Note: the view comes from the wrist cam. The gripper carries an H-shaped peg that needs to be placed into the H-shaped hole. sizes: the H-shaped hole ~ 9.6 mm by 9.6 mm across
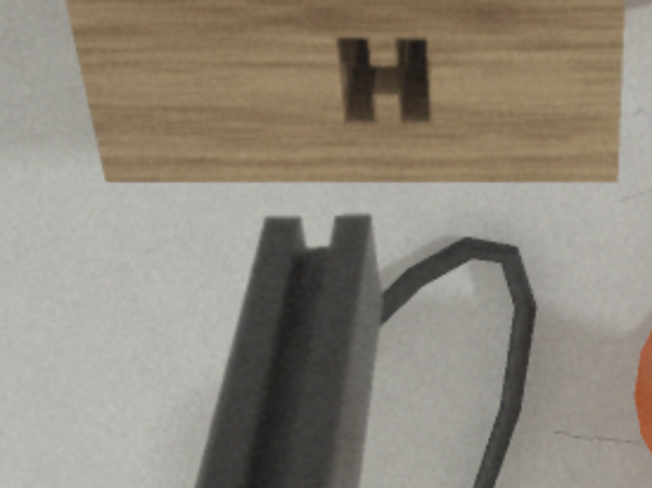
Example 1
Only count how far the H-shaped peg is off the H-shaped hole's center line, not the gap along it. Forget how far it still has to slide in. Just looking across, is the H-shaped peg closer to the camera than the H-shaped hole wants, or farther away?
farther away
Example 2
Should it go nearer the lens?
Yes
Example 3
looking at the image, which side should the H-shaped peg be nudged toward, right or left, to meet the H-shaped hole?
right
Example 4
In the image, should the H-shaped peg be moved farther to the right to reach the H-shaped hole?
Yes
